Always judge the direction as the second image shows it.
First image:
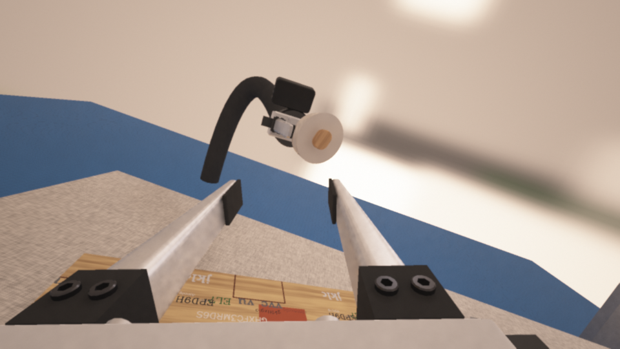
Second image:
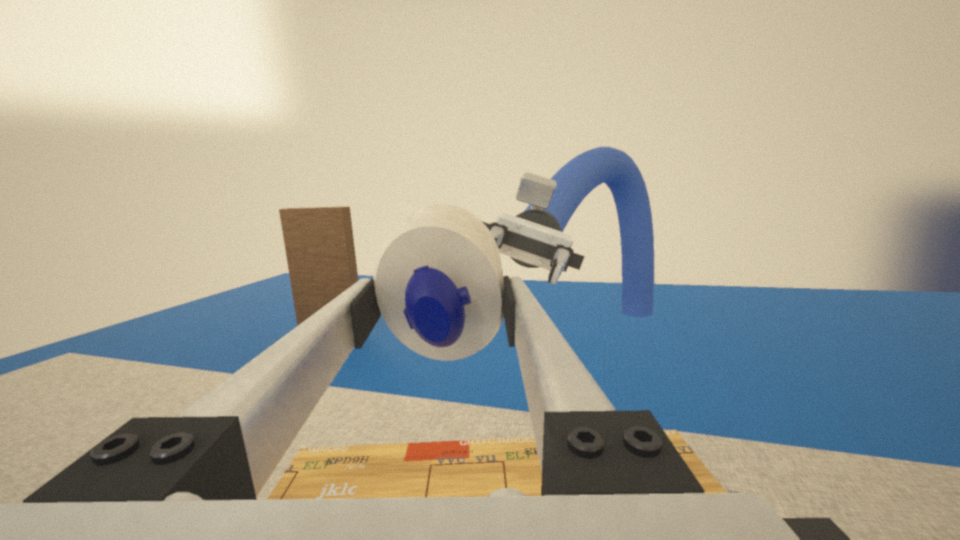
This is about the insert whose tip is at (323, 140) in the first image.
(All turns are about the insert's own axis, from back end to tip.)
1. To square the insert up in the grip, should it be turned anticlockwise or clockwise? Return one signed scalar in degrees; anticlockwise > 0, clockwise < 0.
-18
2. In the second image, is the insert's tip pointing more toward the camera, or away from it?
Away
